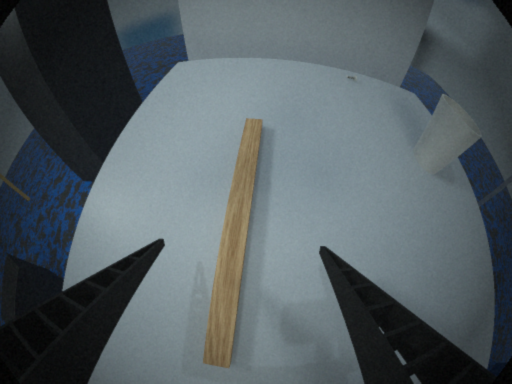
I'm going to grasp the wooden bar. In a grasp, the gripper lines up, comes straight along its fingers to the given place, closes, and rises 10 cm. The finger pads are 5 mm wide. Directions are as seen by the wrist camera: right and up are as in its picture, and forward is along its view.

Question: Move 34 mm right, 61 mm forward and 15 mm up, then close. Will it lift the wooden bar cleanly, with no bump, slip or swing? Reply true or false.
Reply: true

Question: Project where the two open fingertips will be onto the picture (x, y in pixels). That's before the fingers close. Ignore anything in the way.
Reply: (224, 213) and (331, 215)
